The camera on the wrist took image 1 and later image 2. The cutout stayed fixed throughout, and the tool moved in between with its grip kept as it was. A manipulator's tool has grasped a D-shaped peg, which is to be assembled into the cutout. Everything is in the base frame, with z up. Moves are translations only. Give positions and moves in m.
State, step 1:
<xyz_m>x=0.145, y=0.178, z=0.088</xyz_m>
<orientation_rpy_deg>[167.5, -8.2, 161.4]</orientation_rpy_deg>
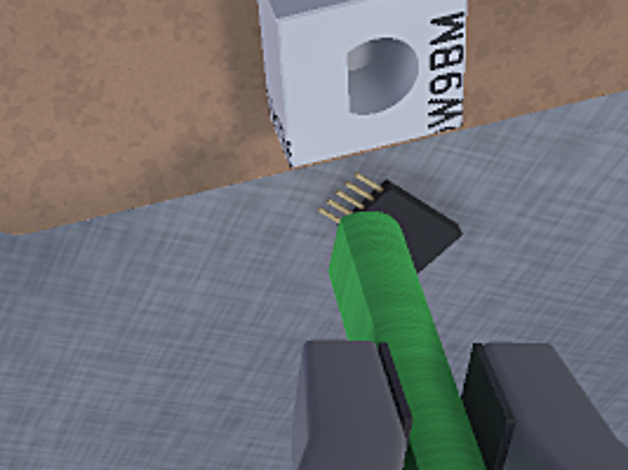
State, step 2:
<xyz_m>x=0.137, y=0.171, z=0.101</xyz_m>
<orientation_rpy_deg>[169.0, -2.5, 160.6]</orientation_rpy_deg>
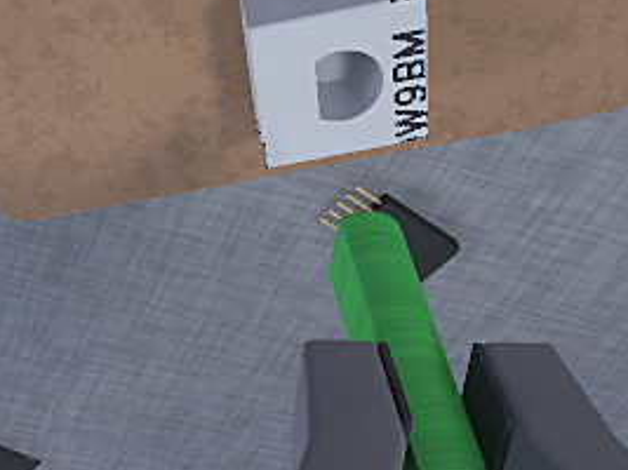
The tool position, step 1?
x=0.145, y=0.178, z=0.088

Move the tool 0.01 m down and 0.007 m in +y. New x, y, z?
x=0.137, y=0.178, z=0.091

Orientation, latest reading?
[169.0, -2.5, 160.6]
